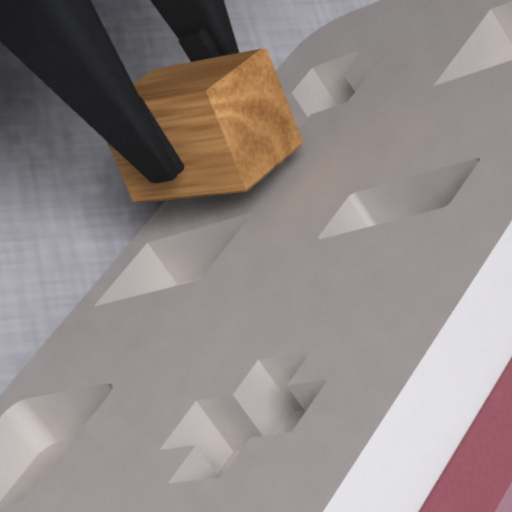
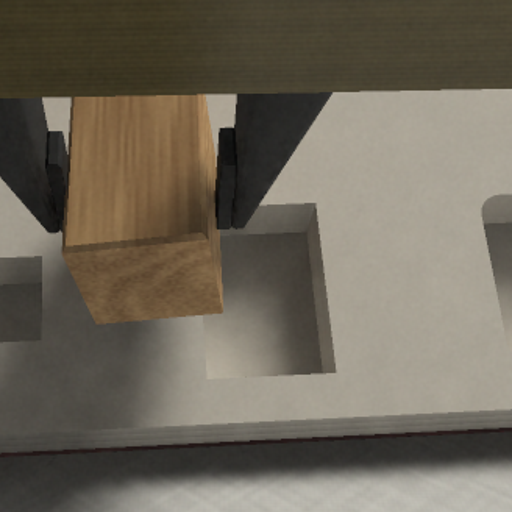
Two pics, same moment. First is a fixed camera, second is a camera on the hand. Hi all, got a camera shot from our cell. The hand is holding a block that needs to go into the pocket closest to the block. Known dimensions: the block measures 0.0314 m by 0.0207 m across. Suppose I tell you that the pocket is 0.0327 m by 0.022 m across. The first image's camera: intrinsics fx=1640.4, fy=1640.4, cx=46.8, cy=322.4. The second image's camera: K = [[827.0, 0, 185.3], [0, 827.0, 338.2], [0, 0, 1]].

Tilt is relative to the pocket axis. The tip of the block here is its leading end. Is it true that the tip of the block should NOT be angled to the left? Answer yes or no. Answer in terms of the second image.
no

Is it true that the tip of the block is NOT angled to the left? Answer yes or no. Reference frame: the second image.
yes

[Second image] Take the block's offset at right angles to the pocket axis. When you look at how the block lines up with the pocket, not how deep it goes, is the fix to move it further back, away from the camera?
No

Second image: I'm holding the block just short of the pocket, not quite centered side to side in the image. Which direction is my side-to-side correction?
Rightward.

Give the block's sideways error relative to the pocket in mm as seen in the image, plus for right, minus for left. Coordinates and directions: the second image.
-18.7 mm

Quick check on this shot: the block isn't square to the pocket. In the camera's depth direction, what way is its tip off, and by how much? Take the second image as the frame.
Toward the camera, 7°

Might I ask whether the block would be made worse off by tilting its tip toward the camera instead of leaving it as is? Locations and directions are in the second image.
Yes
